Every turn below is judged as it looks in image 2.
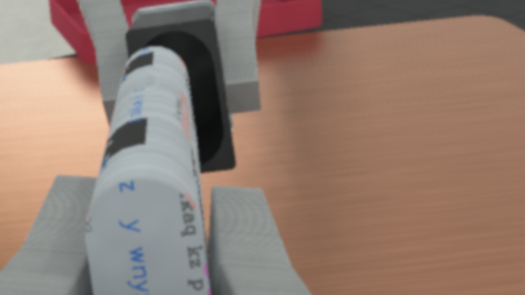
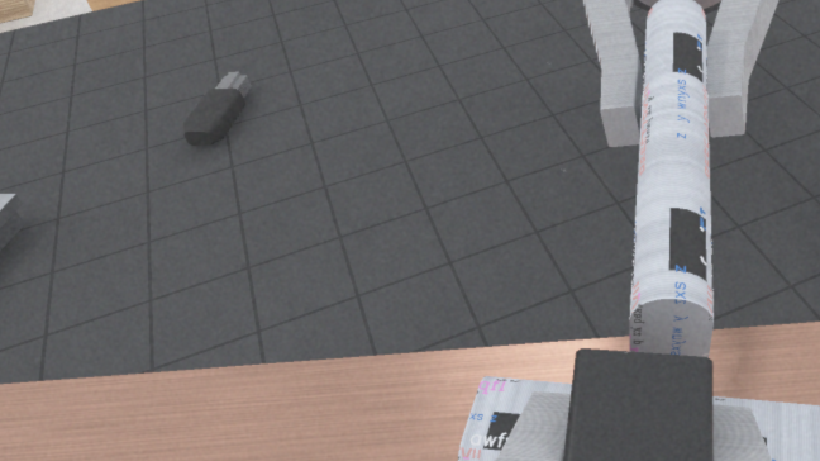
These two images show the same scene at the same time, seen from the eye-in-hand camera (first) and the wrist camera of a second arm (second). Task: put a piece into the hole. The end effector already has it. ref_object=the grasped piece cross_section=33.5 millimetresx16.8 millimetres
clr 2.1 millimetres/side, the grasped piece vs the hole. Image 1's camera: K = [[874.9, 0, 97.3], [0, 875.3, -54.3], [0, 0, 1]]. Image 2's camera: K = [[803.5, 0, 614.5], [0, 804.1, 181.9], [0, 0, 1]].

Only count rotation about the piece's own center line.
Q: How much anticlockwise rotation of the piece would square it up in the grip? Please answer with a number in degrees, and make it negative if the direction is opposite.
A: 10.6
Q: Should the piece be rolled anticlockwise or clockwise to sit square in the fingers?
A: anticlockwise
